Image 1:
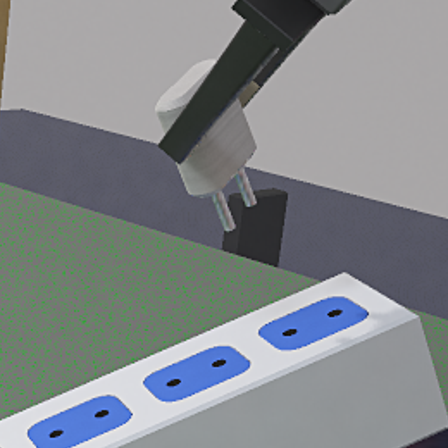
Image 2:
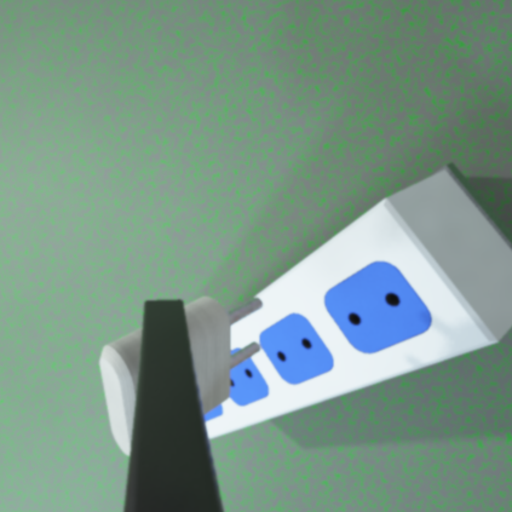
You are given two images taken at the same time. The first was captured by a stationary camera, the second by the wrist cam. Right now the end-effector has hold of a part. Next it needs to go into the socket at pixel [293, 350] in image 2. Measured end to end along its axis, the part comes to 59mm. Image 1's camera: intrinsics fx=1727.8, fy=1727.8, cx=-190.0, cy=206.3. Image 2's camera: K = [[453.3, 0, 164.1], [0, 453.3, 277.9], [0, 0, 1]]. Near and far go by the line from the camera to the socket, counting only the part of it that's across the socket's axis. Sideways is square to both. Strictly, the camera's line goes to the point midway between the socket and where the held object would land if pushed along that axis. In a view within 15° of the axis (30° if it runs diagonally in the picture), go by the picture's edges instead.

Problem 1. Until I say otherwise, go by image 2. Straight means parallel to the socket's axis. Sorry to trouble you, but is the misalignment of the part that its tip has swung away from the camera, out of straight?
No
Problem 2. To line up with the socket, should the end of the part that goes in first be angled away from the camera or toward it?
away
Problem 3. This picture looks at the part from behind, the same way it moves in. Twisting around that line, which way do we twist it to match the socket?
Clockwise.
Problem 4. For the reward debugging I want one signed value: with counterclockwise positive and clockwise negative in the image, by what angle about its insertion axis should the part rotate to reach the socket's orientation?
-39°
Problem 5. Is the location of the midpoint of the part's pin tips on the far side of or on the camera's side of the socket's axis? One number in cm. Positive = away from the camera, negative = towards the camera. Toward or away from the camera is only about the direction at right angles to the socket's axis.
-4.10
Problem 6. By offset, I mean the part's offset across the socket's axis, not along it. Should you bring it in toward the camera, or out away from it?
Out away from it
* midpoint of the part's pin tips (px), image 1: [241, 216]
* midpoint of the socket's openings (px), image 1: [196, 373]
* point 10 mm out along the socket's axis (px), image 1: [188, 350]
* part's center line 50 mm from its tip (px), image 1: [196, 101]
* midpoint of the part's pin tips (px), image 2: [258, 324]
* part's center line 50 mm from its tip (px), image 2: [141, 393]
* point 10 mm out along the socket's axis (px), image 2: [280, 359]
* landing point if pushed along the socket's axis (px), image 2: [330, 281]
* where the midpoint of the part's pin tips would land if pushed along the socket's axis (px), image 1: [272, 317]
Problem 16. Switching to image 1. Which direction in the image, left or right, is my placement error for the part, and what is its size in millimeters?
Right, 33.9 mm
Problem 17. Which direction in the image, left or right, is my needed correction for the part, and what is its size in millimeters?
Left, 33.9 mm
